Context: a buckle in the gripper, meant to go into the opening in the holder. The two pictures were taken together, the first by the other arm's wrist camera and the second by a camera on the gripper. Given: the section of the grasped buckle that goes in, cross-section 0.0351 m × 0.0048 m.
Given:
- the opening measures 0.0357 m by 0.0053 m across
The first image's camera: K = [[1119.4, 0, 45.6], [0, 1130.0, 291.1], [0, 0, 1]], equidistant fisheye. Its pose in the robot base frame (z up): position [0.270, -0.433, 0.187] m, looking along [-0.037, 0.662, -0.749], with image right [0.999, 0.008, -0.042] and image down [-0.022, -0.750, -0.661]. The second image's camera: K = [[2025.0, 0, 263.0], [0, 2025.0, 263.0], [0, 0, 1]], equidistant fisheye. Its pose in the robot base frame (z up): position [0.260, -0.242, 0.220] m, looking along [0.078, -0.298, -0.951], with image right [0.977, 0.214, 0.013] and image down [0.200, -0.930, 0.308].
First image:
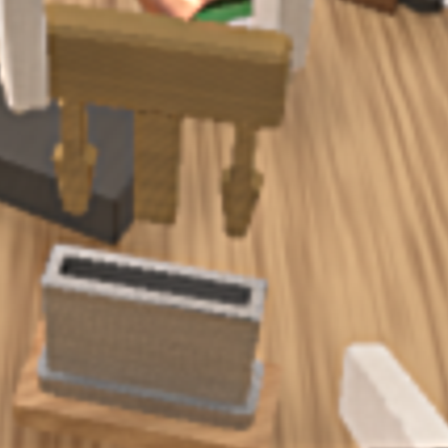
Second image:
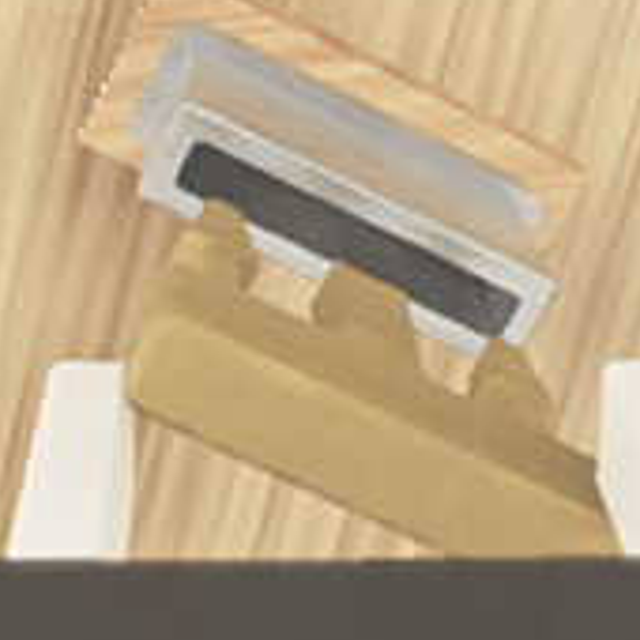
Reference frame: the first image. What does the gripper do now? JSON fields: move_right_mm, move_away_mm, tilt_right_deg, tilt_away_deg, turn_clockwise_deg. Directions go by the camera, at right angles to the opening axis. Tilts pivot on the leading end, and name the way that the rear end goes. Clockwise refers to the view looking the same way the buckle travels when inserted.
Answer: {"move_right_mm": 0.2, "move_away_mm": 0.0, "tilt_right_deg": 0, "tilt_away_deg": 0, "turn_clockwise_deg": 0}
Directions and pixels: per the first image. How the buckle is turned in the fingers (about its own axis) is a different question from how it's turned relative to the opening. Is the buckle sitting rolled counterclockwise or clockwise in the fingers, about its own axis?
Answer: clockwise
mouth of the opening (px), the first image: (154, 280)
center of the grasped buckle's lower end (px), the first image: (156, 215)
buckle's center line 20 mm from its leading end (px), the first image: (158, 125)
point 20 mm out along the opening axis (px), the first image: (158, 201)
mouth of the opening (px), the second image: (350, 242)
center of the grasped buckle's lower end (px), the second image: (357, 297)
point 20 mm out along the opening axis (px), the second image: (362, 311)
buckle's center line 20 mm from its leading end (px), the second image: (371, 379)
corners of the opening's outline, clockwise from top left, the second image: (195, 136), (524, 297), (498, 343), (170, 185)
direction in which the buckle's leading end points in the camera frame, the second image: [-0.01, -0.30, 0.95]
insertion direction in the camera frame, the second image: [-0.01, -0.31, 0.95]
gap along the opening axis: 17 mm
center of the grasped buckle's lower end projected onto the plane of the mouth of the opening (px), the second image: (348, 241)
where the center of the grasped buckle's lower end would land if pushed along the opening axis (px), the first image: (153, 280)
